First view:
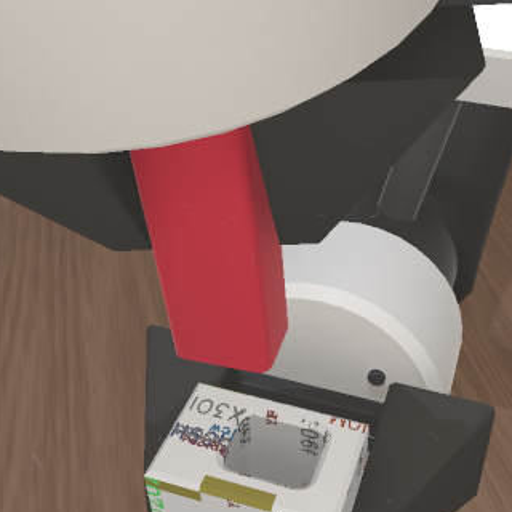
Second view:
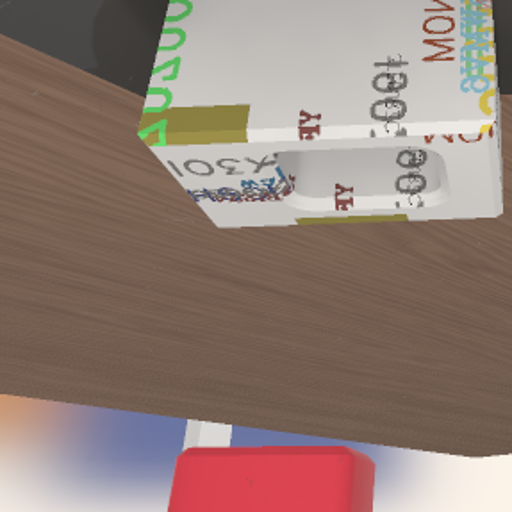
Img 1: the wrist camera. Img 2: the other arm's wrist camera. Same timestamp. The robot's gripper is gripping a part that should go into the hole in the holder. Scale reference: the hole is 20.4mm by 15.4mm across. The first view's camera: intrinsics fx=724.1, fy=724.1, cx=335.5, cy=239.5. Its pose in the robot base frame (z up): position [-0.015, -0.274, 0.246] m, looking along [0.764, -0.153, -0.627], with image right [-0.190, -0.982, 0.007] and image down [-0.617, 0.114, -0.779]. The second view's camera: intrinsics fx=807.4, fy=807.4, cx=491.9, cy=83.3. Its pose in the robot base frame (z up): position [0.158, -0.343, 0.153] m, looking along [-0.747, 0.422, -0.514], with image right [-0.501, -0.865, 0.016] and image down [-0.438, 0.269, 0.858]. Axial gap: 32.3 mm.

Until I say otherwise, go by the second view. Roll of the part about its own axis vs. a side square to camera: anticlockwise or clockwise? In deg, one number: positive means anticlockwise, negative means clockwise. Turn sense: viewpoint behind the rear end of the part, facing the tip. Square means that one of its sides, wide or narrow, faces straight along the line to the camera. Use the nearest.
+18
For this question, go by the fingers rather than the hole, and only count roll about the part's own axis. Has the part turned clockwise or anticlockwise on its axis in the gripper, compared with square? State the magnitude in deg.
clockwise, 14°
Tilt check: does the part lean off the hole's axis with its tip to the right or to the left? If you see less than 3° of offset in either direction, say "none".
none
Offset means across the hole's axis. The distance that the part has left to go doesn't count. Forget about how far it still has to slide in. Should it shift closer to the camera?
Yes
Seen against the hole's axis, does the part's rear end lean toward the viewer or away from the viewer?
away
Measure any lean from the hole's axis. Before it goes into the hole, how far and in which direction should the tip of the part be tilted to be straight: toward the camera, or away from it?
3° away from the camera
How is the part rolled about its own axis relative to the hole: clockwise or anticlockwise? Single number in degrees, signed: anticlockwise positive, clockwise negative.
+2
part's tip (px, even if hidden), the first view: (233, 341)
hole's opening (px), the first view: (274, 446)
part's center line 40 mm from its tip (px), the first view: (207, 171)
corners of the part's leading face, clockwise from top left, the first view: (203, 311), (285, 326), (266, 373), (179, 357)
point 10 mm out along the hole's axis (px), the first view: (273, 417)
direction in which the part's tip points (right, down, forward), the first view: [0.01, 0.77, 0.64]
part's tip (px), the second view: (281, 452)
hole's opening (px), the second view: (359, 181)
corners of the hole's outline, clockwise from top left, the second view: (265, 157), (430, 150), (442, 202), (297, 207)
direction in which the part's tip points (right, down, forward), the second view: [0.00, -0.87, 0.49]
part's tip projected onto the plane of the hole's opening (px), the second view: (310, 188)
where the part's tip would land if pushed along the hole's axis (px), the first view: (243, 443)
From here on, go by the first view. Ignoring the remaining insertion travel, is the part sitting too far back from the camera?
Yes.
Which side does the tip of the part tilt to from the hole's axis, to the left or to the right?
right
